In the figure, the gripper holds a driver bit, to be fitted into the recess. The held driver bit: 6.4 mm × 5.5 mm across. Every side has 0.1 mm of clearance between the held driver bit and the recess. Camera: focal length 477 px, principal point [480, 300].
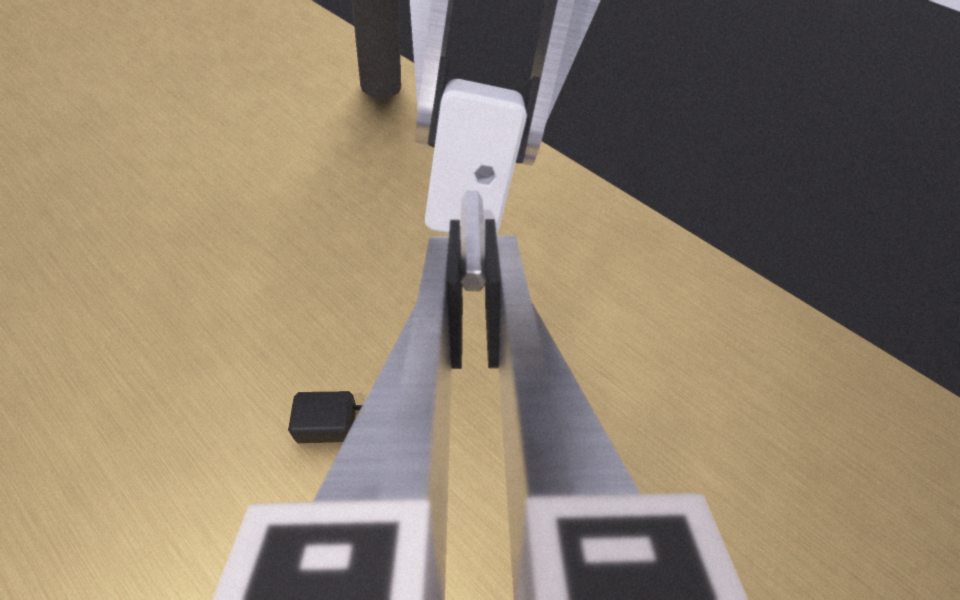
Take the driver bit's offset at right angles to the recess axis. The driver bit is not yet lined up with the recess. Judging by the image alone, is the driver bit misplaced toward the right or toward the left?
Toward the left

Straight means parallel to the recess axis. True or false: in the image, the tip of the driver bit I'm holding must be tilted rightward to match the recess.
True

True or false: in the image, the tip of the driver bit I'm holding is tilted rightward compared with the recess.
False

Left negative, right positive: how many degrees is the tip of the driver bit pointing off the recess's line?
-2°

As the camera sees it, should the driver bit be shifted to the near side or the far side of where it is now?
the near side

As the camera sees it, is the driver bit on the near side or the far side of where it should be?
the far side

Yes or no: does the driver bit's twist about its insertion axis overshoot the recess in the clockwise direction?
No
